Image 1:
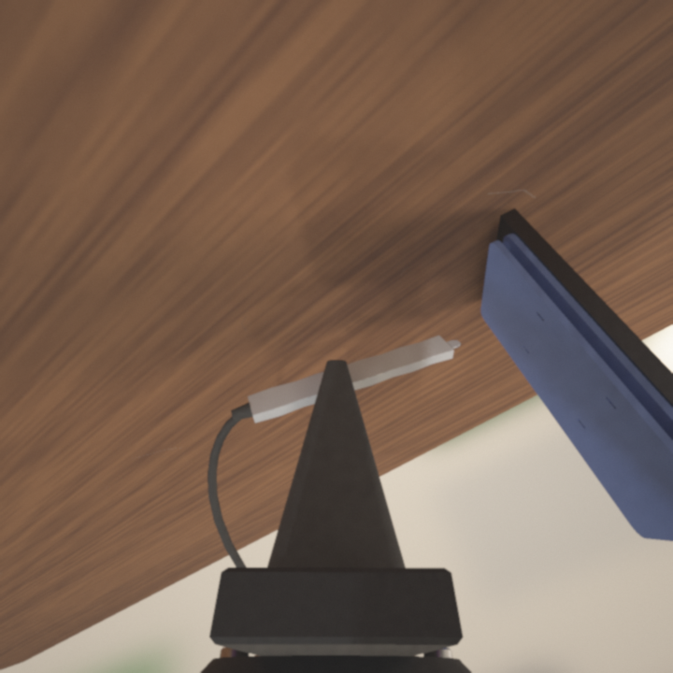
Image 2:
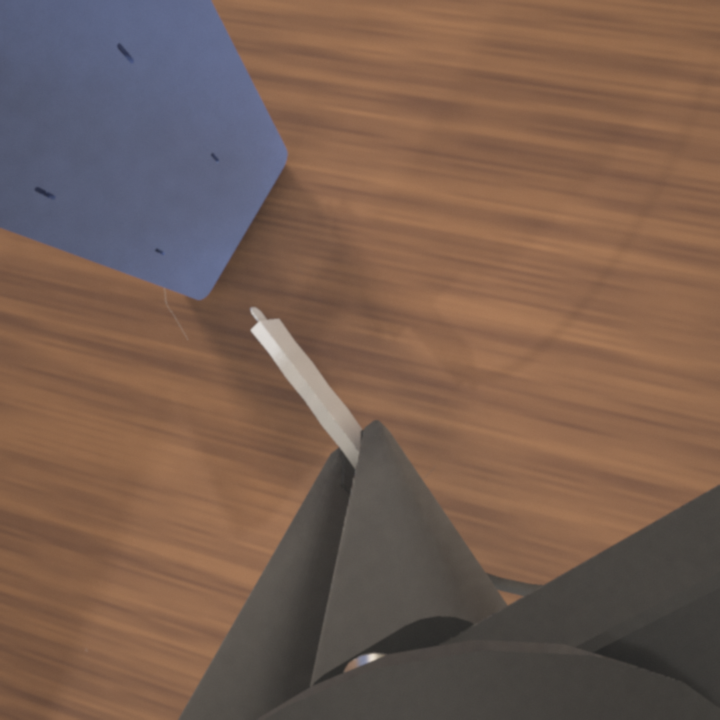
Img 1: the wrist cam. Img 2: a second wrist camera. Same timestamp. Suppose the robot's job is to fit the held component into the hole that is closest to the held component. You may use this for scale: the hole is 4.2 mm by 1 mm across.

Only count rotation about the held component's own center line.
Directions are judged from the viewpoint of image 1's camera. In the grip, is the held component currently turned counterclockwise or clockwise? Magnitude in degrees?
9° counterclockwise
